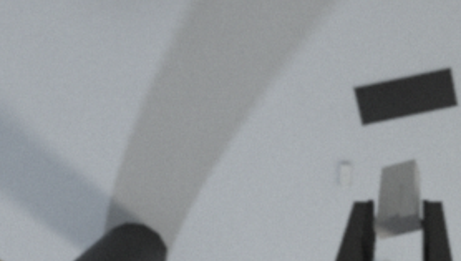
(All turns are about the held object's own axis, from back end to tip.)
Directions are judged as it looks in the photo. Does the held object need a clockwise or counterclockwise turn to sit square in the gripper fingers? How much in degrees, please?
Clockwise, 18°

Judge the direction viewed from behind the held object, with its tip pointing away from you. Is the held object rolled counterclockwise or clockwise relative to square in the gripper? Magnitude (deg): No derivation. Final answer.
Counterclockwise, 18°

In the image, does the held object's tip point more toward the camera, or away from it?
Away
